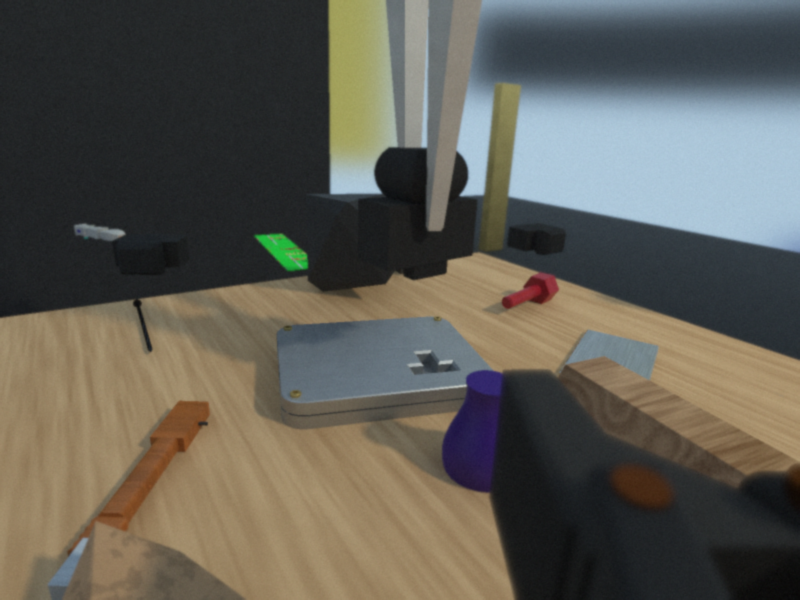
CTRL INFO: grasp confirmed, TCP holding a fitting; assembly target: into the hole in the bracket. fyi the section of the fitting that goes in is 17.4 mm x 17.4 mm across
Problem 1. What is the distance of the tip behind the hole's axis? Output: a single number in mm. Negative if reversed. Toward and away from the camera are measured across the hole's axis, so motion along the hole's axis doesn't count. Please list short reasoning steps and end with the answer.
Tip at [416, 272], hole at [429, 361]
Gap along the axis ≈ 40.1 mm
Pushed straight in, it lands at [411, 361]
Its miss has a component of 1.4 px toward the viewer
Scale that way ≈ 1.06 px/mm
Offset = 1.4 / 1.06 = 1.3 mm
So: -1.3

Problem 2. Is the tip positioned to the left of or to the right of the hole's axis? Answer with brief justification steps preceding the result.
Tip at [416, 272], hole at [429, 361]
Gap along the axis ≈ 40.1 mm
Pushed straight in, it lands at [411, 361]
Its miss has a component of 18.5 px to the left
Scale that way ≈ 2.32 px/mm
Offset = 18.5 / 2.32 = 8.0 mm
So: left

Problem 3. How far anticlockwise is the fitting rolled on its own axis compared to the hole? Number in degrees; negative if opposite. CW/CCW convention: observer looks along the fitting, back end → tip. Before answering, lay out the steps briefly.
Across its tip, its midline runs from [400, 275] to [431, 269]
Matched to the hole, that would run from [396, 272] to [435, 271]
So it's rolled about 24° anticlockwise
So: 24
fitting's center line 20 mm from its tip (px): [418, 222]
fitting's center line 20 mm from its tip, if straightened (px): [418, 222]
